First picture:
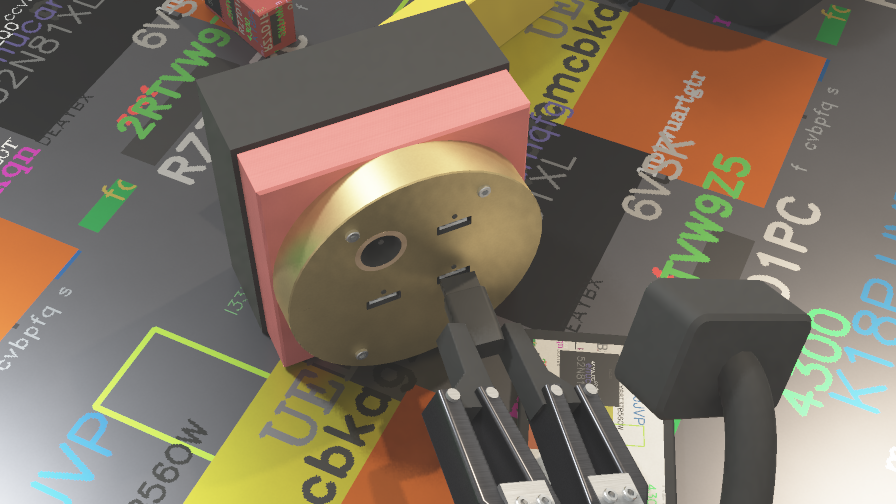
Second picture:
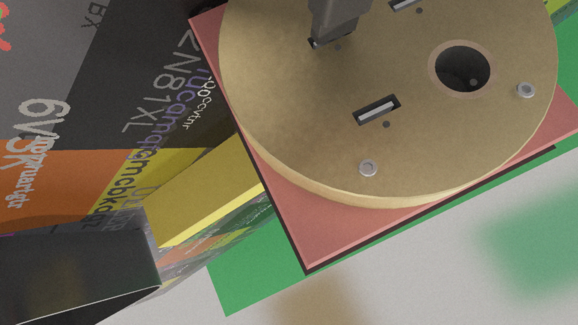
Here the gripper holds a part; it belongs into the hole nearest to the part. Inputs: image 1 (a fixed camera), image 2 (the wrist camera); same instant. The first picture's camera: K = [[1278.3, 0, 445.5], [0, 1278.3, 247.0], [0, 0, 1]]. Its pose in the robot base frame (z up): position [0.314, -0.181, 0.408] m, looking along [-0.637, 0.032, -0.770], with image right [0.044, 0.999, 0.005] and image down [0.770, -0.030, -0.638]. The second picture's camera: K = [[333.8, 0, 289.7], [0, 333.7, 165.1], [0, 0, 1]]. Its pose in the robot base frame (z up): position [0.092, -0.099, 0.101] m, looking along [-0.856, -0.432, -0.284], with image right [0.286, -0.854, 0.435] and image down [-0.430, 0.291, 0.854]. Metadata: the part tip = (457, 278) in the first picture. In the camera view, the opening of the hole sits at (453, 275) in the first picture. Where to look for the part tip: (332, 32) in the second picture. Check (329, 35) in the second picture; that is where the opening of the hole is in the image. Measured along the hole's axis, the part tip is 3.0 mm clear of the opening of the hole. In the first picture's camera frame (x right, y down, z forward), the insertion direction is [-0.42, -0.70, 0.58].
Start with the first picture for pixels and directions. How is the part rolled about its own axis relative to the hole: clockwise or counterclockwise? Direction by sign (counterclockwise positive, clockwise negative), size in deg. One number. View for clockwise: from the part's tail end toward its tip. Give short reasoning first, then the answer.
Across its tip, its midline runs from (439, 282) to (474, 273)
Matched to the hole, that would run from (439, 282) to (474, 274)
So it's rolled about 2° counterclockwise
Final answer: 2

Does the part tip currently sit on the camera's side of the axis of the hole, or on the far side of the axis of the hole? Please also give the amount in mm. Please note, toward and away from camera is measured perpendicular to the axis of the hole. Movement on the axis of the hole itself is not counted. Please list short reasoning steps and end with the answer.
The first picture: tip at (457, 278), hole at (453, 275)
The second picture: tip at (332, 32), hole at (329, 35)
Let g be the gap along the axis, d the offset away from the first picture's camera, and s the offset to the right in the first picture
s ≈ 0.6 mm
In the first picture it looks 1.7 mm out along the axis: 0.83 g + 0.56 d = 1.7
In the second picture it looks 0.8 mm across the axis (right is positive): -0.77 d - 0.63 s = 0.8
Solving: g = 3.1 mm, d = -1.5 mm
Final answer: Camera's side, 1.5 mm

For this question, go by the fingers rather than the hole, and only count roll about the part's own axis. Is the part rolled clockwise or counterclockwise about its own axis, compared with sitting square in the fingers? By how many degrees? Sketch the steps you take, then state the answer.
Across its tip, its midline runs from (439, 282) to (474, 273)
Square in the fingers, that would run from (441, 277) to (472, 279)
So it's rolled about 28° counterclockwise
Final answer: Counterclockwise, 28°
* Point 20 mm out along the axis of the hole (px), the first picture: (477, 315)
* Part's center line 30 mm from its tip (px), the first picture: (482, 345)
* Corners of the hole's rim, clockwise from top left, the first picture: (436, 277), (470, 265), (469, 272), (436, 284)
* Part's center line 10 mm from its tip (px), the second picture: (339, 4)
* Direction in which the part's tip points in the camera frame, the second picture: [-0.06, 0.37, 0.93]
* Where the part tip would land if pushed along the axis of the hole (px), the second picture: (332, 39)
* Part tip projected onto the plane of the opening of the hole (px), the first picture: (453, 272)

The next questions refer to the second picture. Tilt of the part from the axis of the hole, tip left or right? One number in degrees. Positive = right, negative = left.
-6

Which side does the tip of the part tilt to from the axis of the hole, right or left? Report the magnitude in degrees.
Left, 6°
